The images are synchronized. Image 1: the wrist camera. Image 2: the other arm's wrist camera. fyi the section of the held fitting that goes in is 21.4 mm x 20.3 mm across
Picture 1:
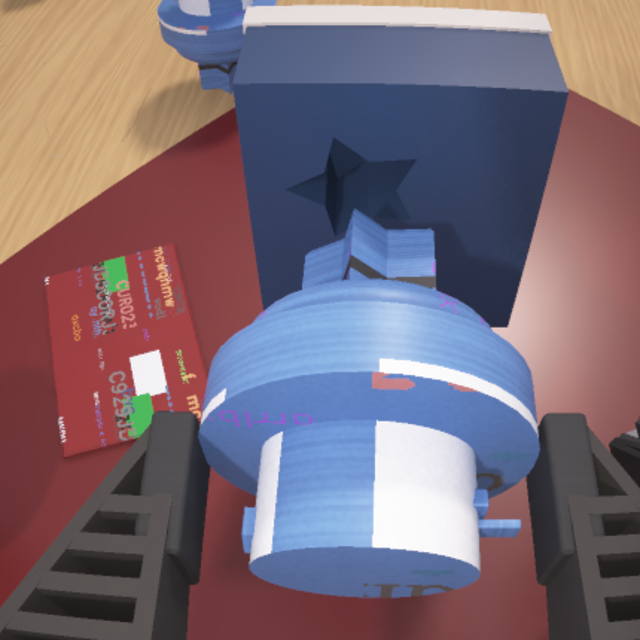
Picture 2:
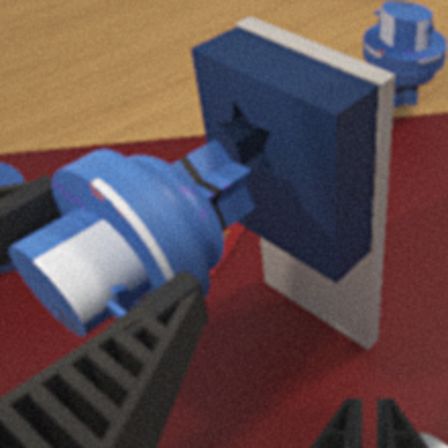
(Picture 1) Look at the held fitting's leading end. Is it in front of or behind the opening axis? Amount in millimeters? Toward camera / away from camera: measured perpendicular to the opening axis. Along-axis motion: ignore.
behind, 5.0 mm
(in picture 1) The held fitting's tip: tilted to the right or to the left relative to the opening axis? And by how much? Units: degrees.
right, 1.6 deg
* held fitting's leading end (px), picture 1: [374, 253]
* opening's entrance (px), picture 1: [356, 190]
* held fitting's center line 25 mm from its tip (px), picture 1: [370, 382]
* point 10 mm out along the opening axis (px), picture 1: [356, 233]
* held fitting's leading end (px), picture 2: [230, 175]
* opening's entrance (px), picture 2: [247, 139]
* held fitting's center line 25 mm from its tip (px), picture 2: [154, 223]
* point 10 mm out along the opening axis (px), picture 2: [220, 156]
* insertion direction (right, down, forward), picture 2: [0.60, -0.50, 0.62]
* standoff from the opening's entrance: 9.9 mm
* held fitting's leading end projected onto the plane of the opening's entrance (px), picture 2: [256, 157]
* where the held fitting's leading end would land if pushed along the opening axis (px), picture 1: [374, 211]
